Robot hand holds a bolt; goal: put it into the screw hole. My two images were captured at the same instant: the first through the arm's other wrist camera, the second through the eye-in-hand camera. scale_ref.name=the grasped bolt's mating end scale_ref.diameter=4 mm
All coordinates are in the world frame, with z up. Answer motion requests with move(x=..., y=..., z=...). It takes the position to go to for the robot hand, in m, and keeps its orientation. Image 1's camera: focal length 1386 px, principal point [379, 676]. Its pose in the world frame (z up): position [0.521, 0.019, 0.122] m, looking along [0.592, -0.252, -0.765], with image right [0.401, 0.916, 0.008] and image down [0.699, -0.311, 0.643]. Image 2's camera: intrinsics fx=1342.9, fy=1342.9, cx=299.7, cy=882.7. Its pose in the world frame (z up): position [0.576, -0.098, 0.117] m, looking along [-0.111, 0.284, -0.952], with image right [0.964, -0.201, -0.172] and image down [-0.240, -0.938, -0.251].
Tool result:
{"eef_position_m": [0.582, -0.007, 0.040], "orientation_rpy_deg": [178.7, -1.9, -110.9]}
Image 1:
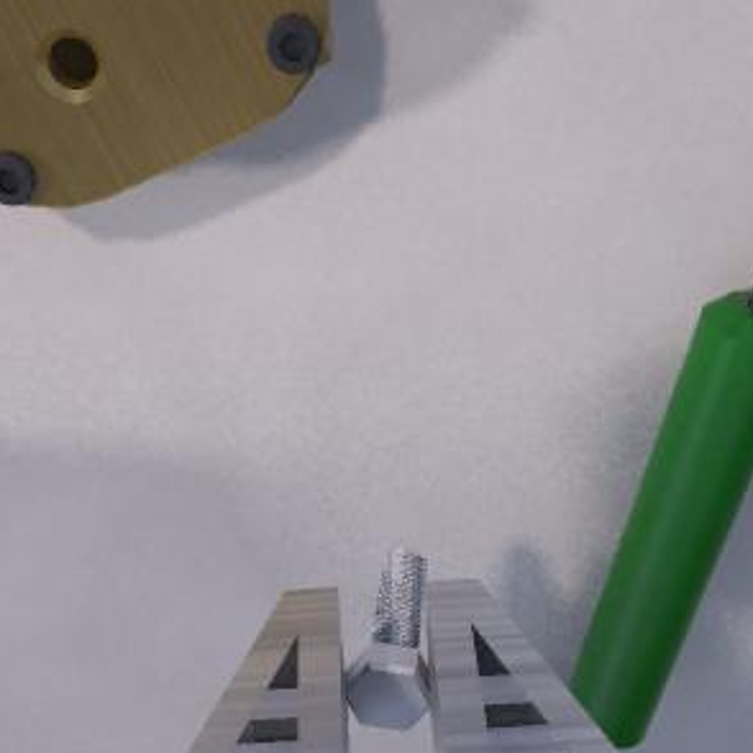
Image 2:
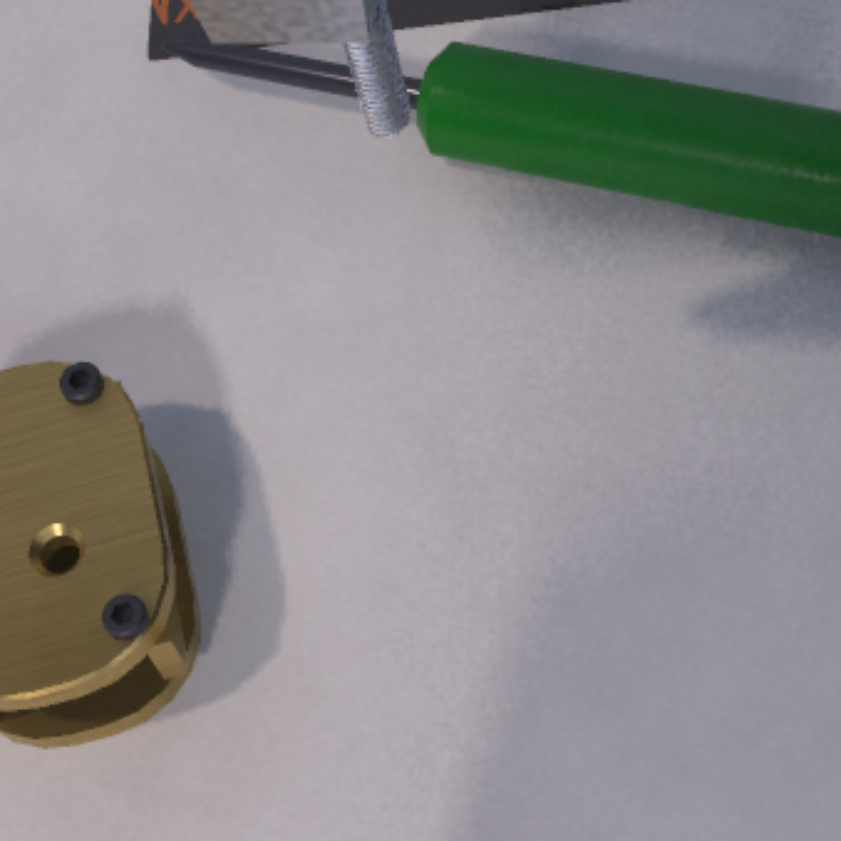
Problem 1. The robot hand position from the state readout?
[0.582, -0.007, 0.040]
